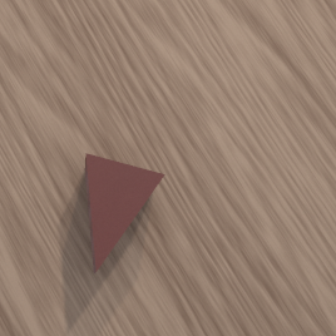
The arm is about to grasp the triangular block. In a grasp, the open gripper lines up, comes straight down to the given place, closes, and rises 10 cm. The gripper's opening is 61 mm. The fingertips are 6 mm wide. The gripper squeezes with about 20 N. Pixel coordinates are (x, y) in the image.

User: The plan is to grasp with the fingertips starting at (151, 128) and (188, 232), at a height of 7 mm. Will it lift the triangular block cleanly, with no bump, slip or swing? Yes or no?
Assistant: No
